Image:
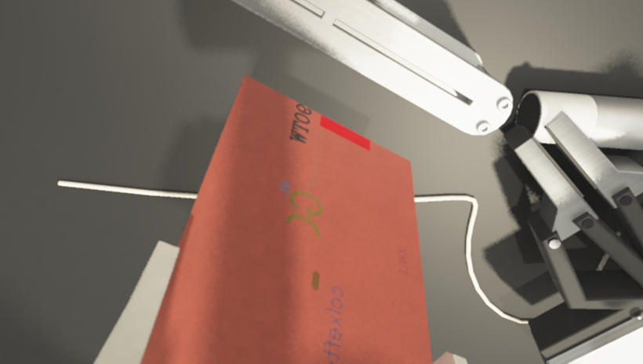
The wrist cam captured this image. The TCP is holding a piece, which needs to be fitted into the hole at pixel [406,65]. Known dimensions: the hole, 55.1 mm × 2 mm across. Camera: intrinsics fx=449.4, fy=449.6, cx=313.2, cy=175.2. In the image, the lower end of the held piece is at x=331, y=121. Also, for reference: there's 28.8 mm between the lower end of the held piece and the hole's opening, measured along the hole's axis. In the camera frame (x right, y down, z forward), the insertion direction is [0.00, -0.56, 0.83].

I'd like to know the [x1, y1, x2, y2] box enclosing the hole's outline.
[334, 20, 472, 105]

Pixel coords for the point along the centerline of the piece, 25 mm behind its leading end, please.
x=325, y=182

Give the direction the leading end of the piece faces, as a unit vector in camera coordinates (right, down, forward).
[0.09, -0.68, 0.73]

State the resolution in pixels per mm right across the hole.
3.2

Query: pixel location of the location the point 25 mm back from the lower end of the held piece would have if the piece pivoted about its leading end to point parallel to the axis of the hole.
x=335, y=170

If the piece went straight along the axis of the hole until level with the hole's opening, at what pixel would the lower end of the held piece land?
x=329, y=81

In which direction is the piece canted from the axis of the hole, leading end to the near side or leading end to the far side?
near side

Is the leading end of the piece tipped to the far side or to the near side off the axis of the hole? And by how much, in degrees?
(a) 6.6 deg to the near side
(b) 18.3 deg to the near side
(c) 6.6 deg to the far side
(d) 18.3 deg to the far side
a

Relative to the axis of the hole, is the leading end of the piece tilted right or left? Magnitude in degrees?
7.5 deg right

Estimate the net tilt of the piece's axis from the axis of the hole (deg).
10.0
